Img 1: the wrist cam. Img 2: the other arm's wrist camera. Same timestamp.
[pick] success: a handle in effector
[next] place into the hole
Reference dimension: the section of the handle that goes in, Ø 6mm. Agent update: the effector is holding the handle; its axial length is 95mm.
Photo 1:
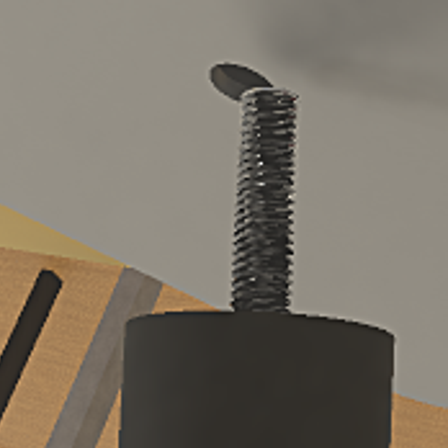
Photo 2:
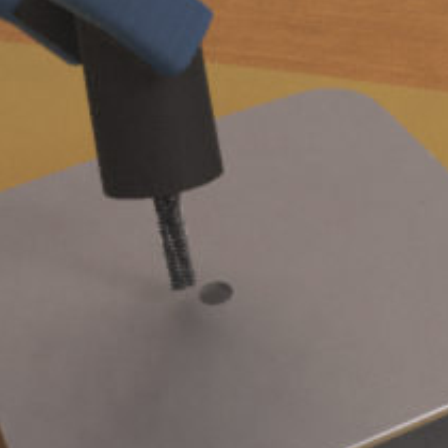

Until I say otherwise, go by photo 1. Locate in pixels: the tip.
[270, 96]
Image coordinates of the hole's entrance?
[242, 85]
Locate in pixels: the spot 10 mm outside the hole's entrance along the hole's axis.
[209, 165]
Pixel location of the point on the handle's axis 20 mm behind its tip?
[261, 296]
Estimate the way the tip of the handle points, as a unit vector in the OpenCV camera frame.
[0.05, -0.96, 0.27]
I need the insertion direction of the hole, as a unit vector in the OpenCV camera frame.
[0.34, -0.84, 0.43]
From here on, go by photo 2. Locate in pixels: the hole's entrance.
[215, 293]
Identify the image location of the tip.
[183, 286]
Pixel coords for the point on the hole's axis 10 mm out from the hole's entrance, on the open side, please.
[209, 257]
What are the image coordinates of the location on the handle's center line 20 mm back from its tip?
[166, 196]
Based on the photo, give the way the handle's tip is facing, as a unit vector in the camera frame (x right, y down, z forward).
[0.10, 0.91, 0.39]
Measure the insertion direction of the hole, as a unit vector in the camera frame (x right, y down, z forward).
[0.00, 0.73, 0.68]
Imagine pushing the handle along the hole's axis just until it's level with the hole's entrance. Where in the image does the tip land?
[185, 297]
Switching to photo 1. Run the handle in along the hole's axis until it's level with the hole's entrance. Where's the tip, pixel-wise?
[280, 70]
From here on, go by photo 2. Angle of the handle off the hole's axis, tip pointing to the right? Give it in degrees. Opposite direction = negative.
0.0
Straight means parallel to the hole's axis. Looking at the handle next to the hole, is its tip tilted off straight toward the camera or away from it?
Its tip is tilted off toward the camera.
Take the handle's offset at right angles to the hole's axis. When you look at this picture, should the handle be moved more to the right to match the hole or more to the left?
right
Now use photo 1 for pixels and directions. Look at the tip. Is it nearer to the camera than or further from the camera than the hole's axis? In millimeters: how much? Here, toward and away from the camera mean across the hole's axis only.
5.8 mm nearer
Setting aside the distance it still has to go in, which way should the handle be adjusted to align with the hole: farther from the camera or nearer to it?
Farther
